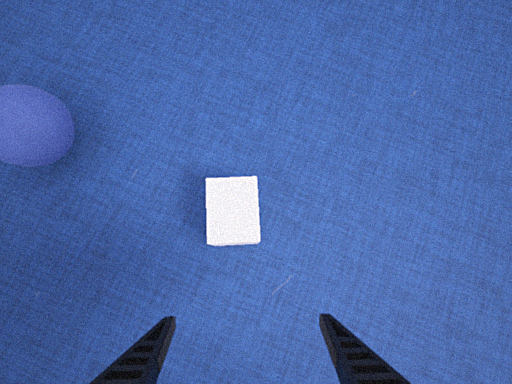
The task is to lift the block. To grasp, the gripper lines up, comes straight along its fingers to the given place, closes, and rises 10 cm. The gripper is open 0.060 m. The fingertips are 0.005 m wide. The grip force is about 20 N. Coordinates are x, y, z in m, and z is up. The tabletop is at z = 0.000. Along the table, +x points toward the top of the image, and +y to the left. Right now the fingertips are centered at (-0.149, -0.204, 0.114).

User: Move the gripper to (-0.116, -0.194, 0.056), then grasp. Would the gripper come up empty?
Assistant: Yes

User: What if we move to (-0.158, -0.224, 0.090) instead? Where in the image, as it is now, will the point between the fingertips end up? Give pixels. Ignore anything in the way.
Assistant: (288, 330)

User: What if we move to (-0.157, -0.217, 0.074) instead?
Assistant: (270, 319)

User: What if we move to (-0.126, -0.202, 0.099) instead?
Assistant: (243, 263)
